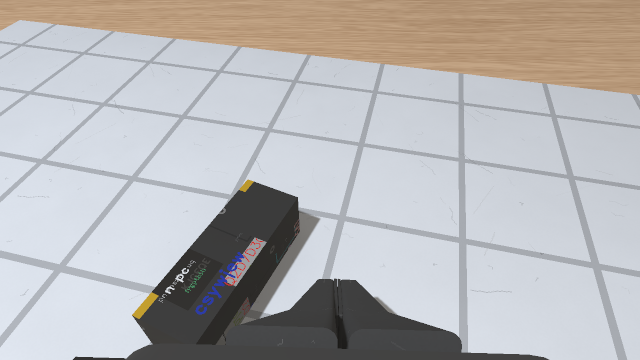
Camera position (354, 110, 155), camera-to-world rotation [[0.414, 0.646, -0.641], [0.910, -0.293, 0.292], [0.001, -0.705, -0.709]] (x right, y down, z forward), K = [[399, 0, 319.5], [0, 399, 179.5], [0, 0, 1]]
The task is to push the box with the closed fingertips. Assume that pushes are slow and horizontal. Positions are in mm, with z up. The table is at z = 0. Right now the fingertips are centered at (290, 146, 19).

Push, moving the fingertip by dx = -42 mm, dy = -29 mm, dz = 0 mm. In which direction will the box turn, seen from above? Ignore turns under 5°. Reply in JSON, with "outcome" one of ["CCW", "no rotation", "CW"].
{"outcome": "CCW"}
